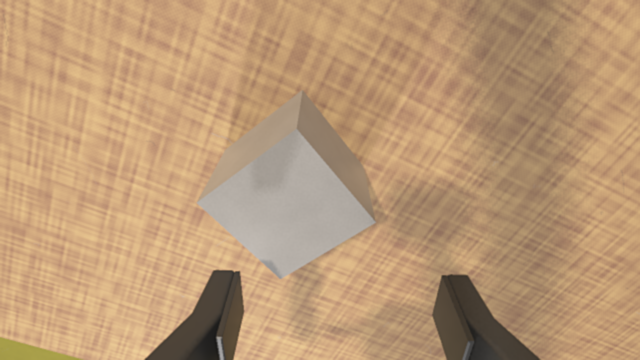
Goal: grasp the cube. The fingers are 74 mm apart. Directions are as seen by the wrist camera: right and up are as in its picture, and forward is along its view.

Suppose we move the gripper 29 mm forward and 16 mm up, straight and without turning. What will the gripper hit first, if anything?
The cube

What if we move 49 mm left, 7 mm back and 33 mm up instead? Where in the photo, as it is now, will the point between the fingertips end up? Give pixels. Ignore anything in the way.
(204, 207)

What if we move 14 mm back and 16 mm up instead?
(341, 260)
